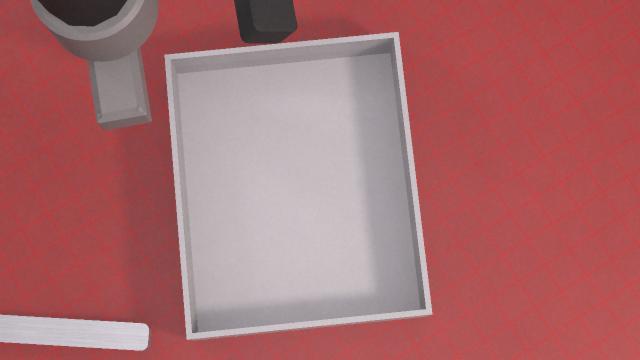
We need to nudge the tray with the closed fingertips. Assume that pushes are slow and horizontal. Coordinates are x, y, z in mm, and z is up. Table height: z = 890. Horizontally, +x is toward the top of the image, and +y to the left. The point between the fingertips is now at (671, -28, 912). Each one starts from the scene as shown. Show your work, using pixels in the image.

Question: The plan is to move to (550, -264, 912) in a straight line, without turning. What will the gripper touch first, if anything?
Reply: Path of the gripper's tip: (140, 68) to (460, 229)
Height above the table: 22 mm to 22 mm
After 21 mm, a finger hits the tray at (167, 87).
Answer: The tray

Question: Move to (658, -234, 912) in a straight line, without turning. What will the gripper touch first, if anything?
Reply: Path of the gripper's tip: (140, 68) to (417, 84)
Height above the table: 22 mm to 22 mm
After 18 mm, a finger hits the tray at (166, 75).
Answer: The tray

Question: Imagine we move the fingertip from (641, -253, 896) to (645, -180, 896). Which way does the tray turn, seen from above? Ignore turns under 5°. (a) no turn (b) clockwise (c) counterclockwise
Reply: Center of mass: (296, 188)
Path: (441, 112) to (343, 107)
Looking along the push, its line passes 65 mm right of the center of mass.
Pushing on the right turns it counterclockwise.
Answer: c
